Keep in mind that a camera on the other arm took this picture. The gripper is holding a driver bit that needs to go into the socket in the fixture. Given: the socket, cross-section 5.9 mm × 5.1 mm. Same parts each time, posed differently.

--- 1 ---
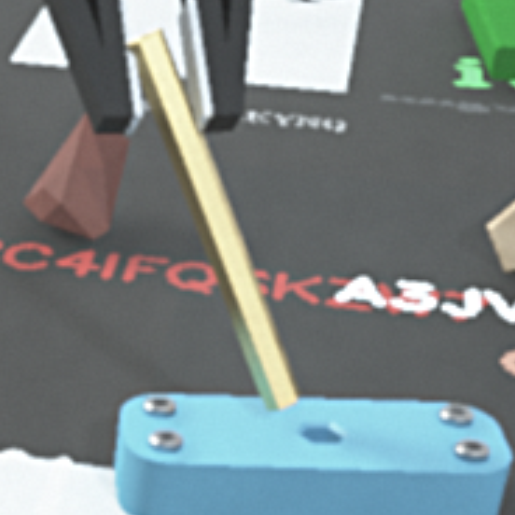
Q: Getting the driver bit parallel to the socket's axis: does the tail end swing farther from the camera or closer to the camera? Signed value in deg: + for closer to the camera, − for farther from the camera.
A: 8

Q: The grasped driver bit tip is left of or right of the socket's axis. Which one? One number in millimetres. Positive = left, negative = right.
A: 6
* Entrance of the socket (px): [322, 432]

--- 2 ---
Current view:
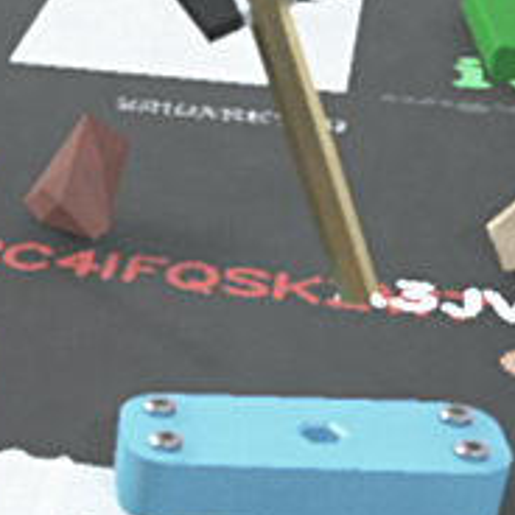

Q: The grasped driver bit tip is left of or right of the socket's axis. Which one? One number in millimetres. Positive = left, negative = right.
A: -2
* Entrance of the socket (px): [322, 432]

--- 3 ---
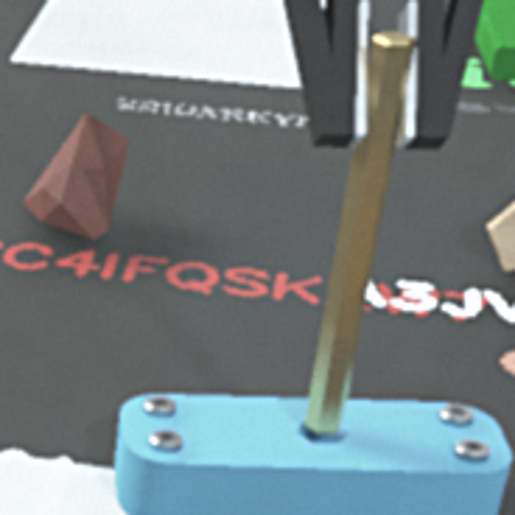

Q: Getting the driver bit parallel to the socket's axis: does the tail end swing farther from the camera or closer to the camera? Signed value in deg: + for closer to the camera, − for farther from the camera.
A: 0

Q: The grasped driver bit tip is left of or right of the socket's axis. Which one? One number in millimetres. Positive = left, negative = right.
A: 0
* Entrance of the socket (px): [322, 432]

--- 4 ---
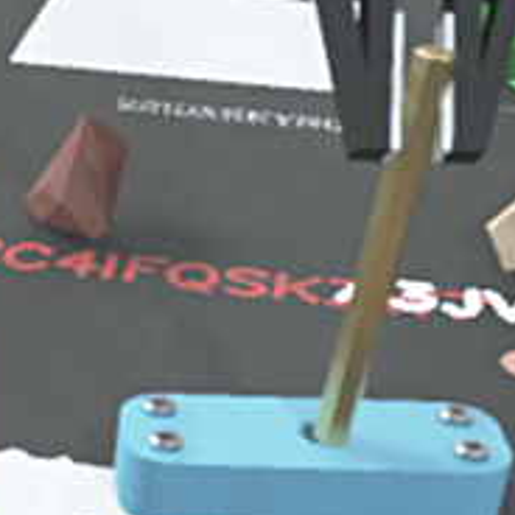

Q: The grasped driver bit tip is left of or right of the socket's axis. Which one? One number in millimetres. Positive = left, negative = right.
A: -1
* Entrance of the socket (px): [322, 432]
